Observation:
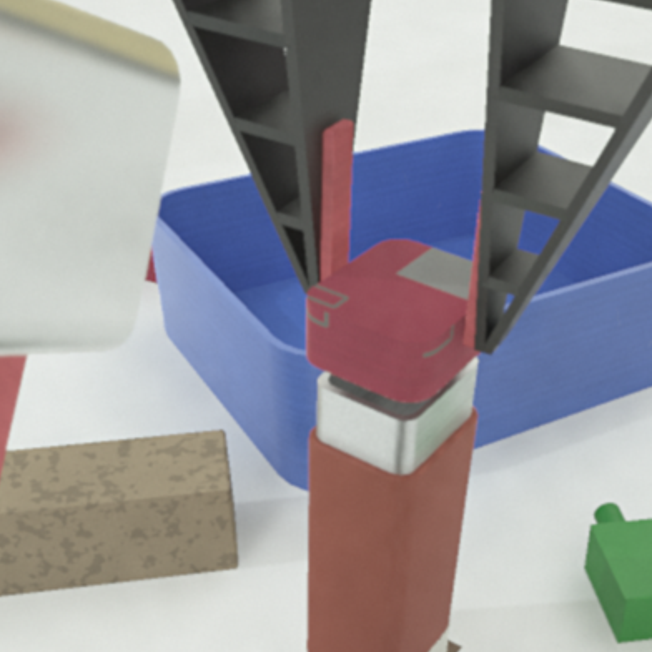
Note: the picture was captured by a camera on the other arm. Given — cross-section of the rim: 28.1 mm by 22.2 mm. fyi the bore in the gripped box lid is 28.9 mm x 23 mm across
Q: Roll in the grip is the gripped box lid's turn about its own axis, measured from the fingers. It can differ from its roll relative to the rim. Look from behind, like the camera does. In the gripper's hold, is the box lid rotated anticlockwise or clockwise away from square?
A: It's rotated clockwise by 5 degrees.
